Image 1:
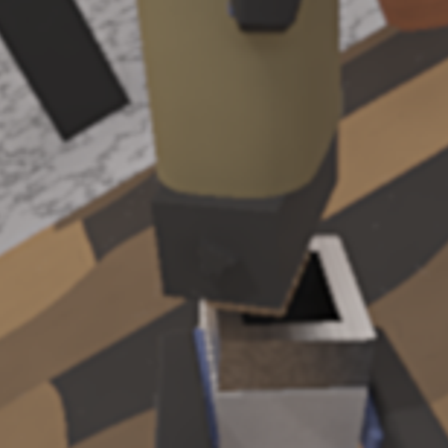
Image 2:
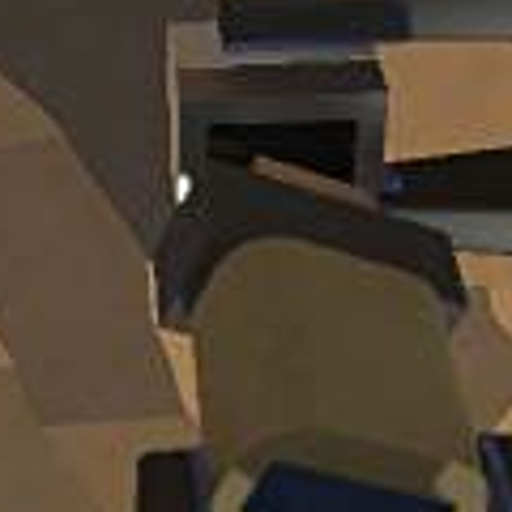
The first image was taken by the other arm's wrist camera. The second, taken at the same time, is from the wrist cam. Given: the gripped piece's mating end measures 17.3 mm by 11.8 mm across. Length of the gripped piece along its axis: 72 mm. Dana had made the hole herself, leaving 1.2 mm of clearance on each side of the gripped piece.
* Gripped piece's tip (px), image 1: (260, 280)
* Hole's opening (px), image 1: (283, 285)
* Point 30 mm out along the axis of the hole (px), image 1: (298, 109)
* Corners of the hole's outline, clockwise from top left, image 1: (231, 253), (316, 251), (340, 321), (245, 323)
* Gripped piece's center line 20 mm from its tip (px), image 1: (252, 166)
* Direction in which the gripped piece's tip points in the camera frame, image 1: [0.11, 0.81, 0.58]
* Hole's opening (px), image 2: (281, 170)
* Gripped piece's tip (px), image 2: (293, 202)
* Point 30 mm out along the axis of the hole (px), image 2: (309, 294)
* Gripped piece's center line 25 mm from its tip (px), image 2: (315, 324)
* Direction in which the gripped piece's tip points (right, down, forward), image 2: [-0.05, -0.72, 0.69]
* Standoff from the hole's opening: 2 mm
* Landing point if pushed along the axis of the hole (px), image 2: (291, 194)
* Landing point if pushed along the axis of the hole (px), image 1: (259, 292)
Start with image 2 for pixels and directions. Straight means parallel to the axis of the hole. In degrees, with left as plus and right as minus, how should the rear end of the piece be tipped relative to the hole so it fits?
-1.8°
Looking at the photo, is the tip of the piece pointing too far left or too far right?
It's pointing too far right.
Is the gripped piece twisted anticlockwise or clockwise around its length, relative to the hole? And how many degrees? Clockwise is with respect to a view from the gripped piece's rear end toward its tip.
23.2° clockwise
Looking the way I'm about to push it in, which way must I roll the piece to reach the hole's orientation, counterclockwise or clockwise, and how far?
Counterclockwise, 23.2°.
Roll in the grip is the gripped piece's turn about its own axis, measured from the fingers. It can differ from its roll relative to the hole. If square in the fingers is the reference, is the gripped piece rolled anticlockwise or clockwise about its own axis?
Clockwise
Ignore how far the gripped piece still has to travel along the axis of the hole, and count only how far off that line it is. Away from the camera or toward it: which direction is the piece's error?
Away from the camera.
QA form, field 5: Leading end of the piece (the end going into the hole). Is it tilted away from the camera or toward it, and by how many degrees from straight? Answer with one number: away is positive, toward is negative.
-6.2°
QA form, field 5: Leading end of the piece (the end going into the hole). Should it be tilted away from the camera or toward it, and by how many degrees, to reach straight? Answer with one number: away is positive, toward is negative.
6.2°
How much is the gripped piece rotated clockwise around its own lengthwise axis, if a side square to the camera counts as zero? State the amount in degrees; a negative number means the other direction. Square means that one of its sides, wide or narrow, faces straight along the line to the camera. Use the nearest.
34.5
